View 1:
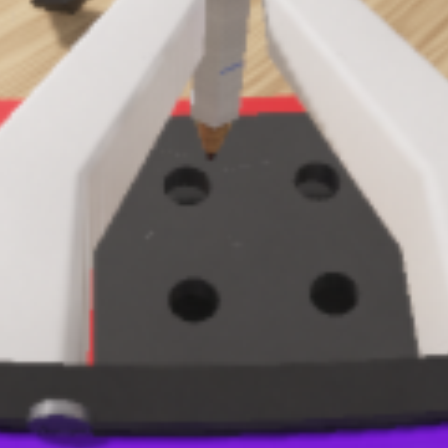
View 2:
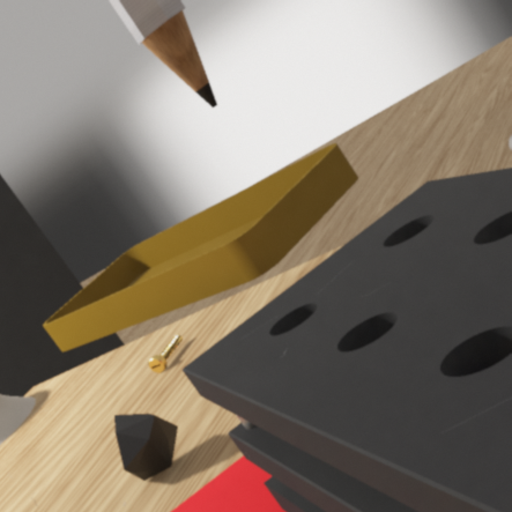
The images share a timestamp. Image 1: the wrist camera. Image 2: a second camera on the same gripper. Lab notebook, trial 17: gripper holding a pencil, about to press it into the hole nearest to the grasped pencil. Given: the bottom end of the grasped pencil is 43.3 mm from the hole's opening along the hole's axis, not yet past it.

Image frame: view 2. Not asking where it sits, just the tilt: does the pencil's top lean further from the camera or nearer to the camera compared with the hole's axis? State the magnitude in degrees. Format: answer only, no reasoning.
0.0°
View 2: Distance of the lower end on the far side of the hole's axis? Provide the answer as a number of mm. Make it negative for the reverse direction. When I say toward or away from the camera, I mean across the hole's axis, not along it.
5.1
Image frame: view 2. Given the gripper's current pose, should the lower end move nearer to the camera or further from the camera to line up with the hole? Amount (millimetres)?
5.1 mm nearer
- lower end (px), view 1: (210, 159)
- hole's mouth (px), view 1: (193, 300)
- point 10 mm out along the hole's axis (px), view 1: (195, 276)
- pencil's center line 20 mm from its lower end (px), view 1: (216, 87)
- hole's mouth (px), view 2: (366, 332)
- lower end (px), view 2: (215, 106)
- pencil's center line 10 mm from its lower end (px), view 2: (179, 53)
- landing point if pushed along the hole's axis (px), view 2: (360, 323)
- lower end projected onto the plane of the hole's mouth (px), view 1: (201, 279)
